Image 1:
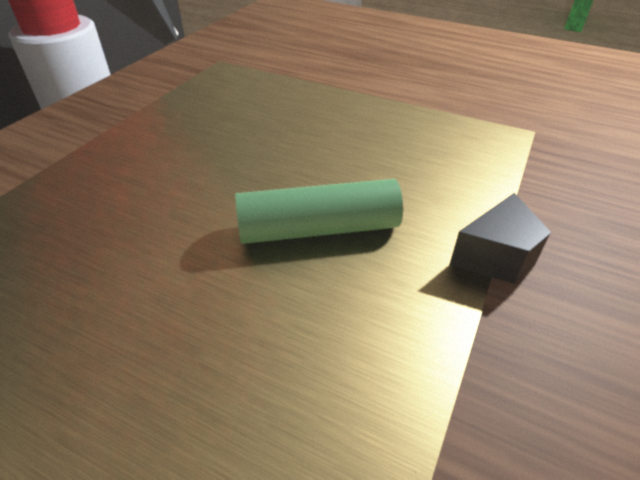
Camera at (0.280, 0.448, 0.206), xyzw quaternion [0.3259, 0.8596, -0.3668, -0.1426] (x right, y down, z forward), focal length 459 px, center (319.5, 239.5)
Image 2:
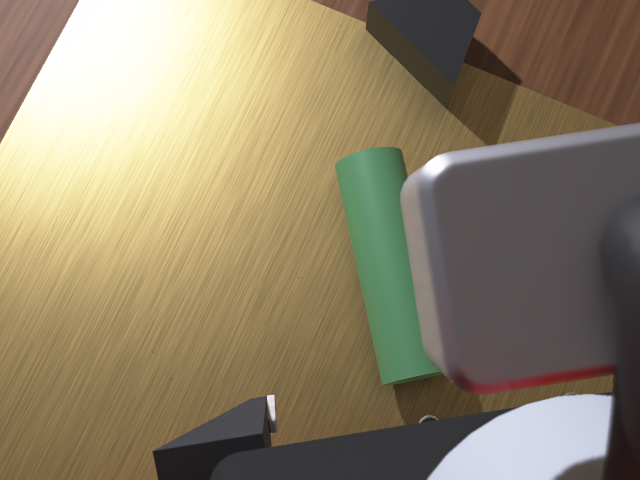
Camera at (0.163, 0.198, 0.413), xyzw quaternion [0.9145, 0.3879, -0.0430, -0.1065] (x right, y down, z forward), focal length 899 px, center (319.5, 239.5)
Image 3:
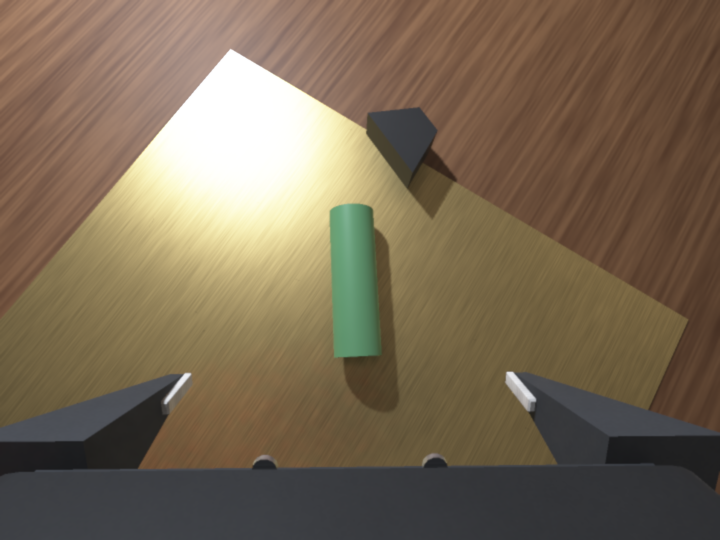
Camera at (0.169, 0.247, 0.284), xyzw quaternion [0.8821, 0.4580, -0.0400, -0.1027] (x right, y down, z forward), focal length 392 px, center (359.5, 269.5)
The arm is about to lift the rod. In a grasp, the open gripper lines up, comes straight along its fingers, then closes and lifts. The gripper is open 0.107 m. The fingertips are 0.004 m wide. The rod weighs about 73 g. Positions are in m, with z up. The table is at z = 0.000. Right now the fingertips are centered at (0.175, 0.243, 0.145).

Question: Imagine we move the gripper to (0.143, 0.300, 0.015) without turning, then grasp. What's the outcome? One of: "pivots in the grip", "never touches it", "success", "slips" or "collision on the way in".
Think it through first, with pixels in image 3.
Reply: Open fingertips: (314, 280) and (466, 280)
Their height above the table: 0.015 m
Way in: clear.
The fingers overlap it by 0.020 m from their tips.
Width at the pads: 0.031 m
Once gripped, the pads press on it head-on.
Weight: about 73 g
Center of mass: (354, 281)
The pads can hold that.
Answer: success

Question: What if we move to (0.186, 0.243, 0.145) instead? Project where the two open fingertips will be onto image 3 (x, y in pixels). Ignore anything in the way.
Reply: (209, 407) and (526, 405)

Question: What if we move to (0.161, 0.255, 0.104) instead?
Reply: (235, 331) and (471, 331)
